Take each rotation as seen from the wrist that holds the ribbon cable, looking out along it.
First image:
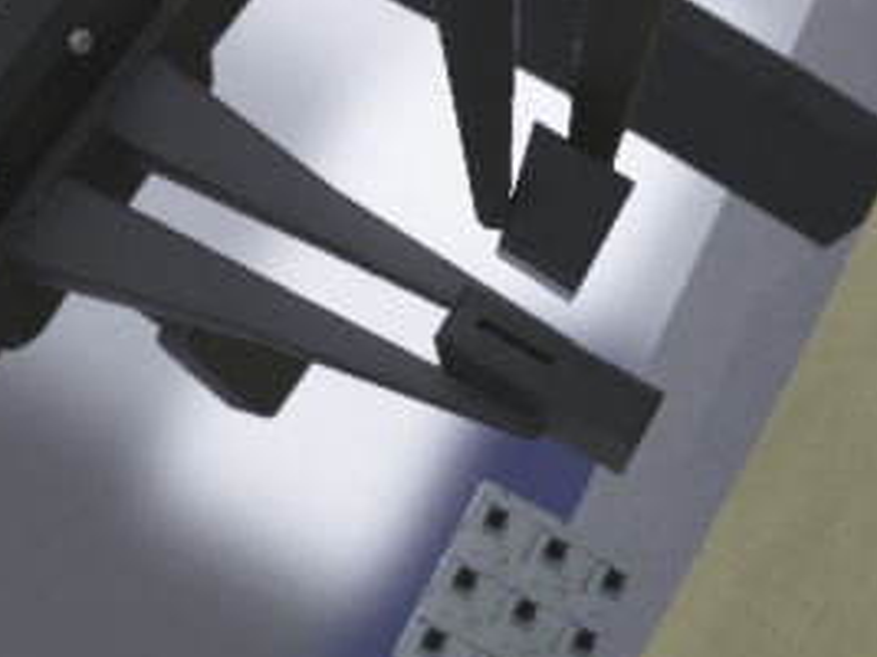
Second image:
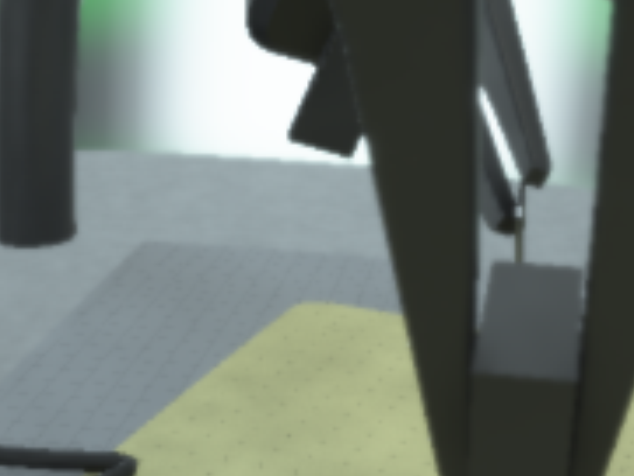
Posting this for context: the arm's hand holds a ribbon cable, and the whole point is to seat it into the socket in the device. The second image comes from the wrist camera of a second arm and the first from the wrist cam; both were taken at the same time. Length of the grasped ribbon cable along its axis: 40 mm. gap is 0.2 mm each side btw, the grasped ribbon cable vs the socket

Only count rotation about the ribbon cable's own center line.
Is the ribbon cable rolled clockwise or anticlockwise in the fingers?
clockwise
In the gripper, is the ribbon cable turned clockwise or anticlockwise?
clockwise
